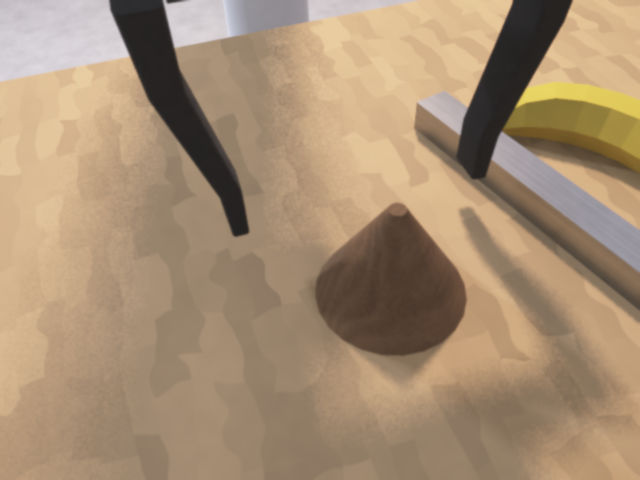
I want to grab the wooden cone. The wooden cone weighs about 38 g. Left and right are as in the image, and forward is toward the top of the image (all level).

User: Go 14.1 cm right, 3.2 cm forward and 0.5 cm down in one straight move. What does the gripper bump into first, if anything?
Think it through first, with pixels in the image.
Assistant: Path of the gripper's tip: [358, 192] to [638, 148]
Height above the table: 2.1 cm to 1.6 cm
After 7.7 cm, a finger hits the banana at [611, 131].
Answer: The banana
